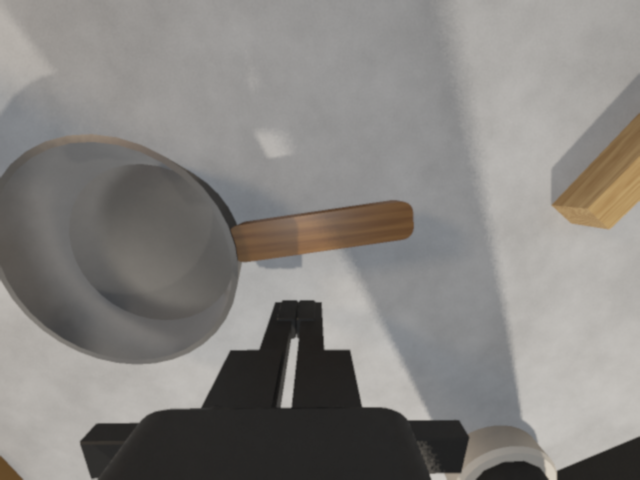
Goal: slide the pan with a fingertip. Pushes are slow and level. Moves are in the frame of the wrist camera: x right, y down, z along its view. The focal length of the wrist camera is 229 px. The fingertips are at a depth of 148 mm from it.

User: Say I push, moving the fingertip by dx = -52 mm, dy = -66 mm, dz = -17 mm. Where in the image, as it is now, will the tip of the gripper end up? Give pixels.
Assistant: (203, 202)

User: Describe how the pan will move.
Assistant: It slides, and turns counterclockwise by about 30° (seen from above).

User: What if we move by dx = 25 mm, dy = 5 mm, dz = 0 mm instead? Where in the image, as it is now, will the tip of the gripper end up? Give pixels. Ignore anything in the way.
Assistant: (337, 316)
